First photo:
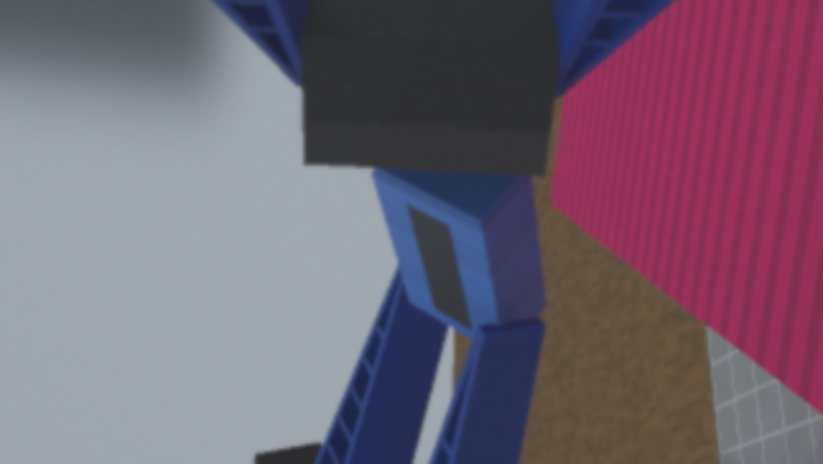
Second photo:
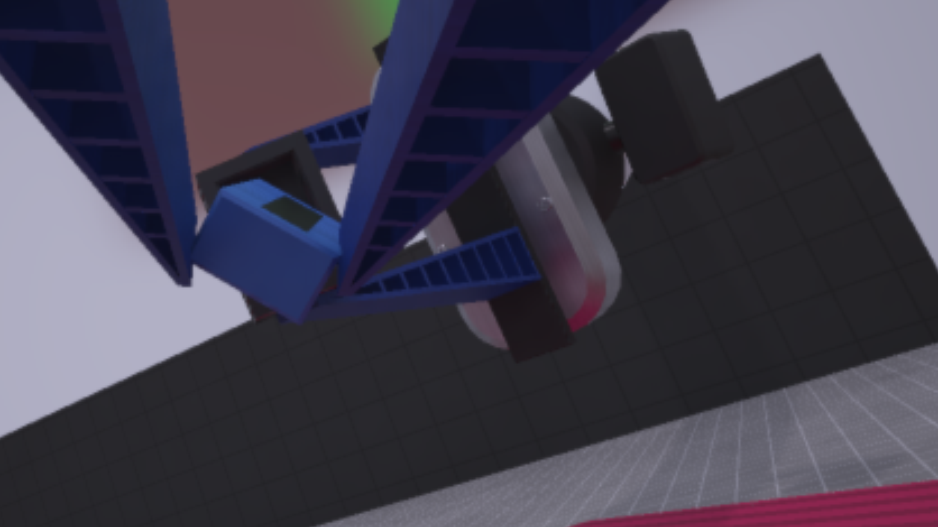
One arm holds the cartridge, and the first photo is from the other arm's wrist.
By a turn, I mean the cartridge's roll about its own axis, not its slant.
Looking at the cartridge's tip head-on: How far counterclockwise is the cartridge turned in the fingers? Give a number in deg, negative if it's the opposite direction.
25
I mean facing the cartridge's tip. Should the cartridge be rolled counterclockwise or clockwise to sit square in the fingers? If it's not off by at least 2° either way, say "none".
clockwise
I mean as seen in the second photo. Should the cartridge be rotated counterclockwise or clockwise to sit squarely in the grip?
counterclockwise
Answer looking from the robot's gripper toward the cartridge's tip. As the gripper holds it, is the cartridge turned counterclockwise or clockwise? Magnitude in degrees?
clockwise, 25°
